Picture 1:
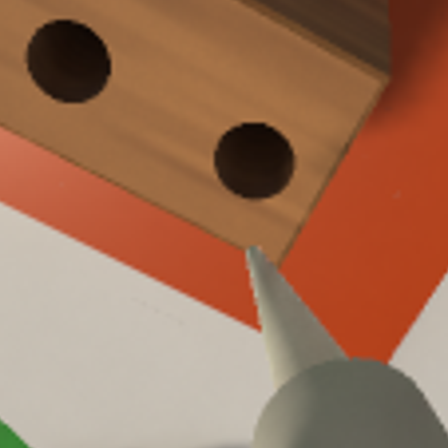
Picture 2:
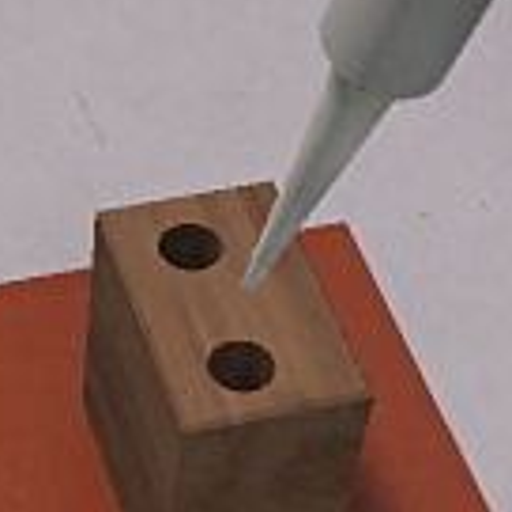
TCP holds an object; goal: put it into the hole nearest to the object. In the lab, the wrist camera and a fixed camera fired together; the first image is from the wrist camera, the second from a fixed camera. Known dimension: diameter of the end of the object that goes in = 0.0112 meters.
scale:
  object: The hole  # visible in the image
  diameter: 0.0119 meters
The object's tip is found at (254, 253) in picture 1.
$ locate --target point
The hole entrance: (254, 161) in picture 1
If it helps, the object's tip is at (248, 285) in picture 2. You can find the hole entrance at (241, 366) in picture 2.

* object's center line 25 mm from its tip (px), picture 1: (288, 325)
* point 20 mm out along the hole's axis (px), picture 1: (243, 213)
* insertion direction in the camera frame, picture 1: [0.00, -0.53, 0.85]
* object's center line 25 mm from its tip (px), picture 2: (303, 187)
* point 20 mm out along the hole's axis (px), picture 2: (255, 284)
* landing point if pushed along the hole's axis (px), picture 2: (231, 383)
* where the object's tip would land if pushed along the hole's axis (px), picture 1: (266, 188)
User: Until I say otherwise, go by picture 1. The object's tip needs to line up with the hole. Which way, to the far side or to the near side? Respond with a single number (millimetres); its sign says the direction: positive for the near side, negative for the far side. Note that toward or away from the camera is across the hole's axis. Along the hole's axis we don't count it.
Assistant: 4
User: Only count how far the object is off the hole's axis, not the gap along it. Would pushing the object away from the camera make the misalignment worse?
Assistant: Yes
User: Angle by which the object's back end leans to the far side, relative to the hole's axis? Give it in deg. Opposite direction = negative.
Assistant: -6.5
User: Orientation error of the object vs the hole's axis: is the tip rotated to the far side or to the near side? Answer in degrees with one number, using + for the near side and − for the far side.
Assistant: -6.5
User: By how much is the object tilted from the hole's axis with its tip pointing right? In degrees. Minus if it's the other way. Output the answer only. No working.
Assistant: -12.6
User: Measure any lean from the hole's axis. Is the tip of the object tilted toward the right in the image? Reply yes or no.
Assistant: no
